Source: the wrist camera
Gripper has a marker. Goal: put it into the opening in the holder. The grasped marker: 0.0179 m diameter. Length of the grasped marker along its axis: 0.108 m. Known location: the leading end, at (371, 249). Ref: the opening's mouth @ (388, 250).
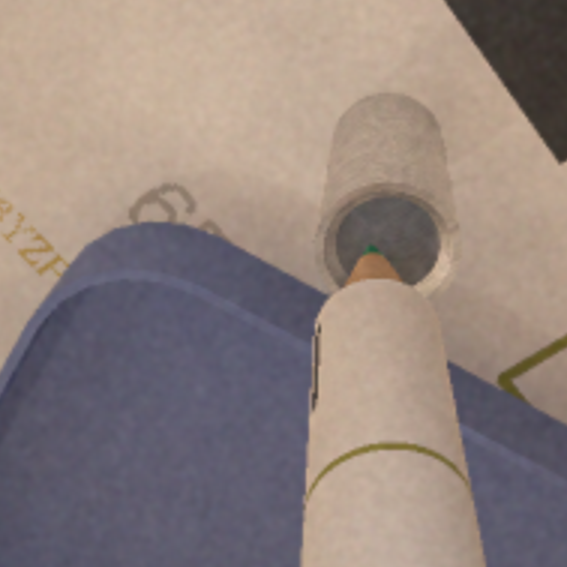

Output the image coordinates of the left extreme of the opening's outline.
(334, 249)

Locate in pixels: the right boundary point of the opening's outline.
(441, 251)

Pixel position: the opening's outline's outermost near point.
(389, 201)

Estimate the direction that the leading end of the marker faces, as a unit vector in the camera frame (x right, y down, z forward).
[-0.05, -0.32, 0.94]

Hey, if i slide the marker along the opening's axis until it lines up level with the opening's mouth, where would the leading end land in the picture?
(371, 248)

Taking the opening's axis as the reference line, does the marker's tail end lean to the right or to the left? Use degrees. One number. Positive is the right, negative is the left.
3

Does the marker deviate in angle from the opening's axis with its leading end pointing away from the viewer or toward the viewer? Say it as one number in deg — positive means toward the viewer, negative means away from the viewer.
0

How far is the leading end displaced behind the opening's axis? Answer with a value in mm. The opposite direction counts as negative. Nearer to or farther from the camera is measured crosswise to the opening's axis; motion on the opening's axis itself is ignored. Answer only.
-0.2

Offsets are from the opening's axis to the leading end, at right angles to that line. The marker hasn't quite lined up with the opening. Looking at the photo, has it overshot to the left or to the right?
It has overshot to the left.

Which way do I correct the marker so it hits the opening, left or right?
right
